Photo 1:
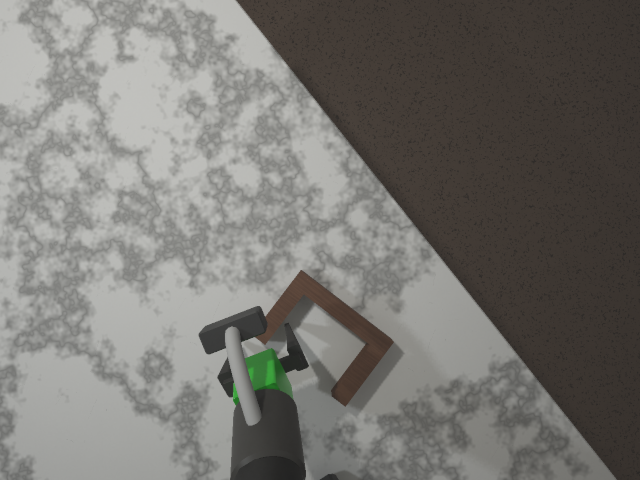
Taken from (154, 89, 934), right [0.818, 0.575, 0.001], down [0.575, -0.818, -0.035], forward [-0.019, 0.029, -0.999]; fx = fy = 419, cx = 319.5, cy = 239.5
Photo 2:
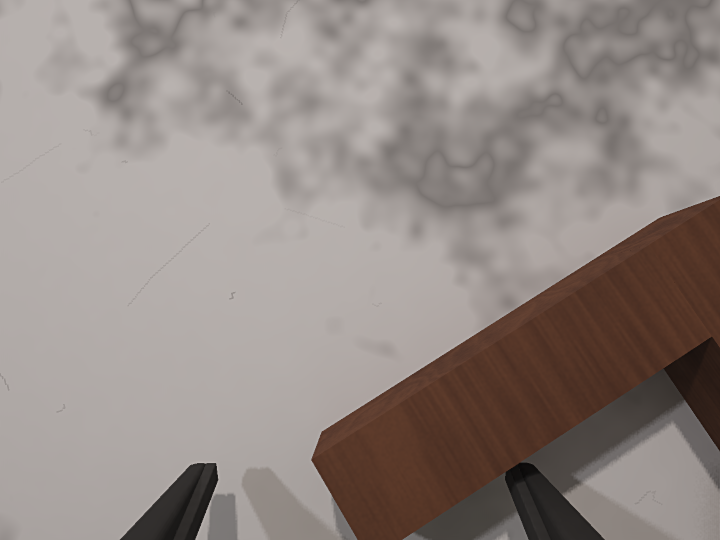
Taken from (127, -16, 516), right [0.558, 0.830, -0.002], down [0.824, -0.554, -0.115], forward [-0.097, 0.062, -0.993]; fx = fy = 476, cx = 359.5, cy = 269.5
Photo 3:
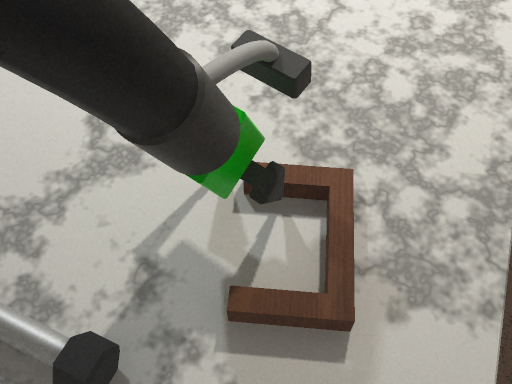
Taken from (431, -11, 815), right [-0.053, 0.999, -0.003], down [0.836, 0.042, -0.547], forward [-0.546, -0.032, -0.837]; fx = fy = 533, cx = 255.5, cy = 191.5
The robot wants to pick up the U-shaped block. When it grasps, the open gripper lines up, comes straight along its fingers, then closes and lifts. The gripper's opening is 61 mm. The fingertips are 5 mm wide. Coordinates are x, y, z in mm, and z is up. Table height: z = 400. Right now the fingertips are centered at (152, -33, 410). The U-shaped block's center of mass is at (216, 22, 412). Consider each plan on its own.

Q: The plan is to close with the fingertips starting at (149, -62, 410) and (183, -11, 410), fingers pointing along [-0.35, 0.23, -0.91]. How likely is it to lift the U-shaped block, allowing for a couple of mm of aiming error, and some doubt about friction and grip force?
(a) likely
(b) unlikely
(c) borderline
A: b

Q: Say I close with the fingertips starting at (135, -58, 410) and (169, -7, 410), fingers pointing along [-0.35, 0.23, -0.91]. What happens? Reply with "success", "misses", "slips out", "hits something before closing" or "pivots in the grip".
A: slips out

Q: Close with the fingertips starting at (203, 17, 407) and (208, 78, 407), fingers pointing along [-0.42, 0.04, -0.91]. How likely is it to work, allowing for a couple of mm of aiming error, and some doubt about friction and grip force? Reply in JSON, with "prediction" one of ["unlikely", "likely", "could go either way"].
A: {"prediction": "likely"}

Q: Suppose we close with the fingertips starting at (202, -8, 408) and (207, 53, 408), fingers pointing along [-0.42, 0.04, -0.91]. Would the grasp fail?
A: Yes.

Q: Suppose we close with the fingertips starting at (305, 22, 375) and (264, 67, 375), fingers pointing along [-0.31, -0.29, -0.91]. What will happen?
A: A finger hits the table on the way in.

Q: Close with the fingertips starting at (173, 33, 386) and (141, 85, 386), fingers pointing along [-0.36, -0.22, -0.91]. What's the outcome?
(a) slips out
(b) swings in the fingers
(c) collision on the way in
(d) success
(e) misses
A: c
